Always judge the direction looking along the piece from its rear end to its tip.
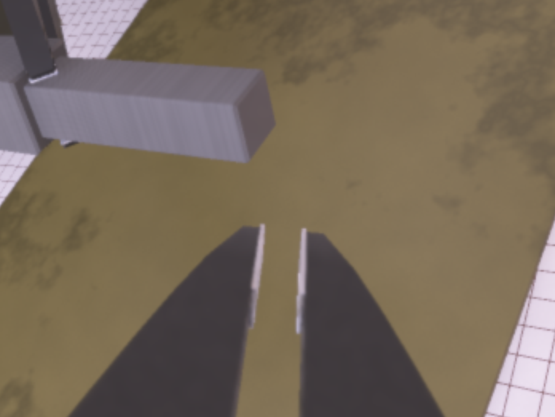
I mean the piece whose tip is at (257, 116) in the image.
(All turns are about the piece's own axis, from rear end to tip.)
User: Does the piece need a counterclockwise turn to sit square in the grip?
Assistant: No
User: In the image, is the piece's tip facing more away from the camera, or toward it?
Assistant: Toward
